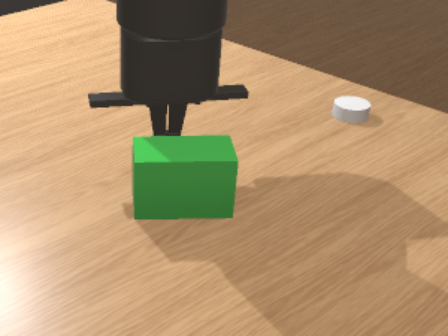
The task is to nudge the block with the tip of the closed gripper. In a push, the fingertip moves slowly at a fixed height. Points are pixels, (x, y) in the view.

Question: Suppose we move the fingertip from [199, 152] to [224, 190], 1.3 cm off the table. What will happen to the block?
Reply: It slides, and turns clockwise by about 35° (seen from above).

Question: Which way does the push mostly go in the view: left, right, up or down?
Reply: down
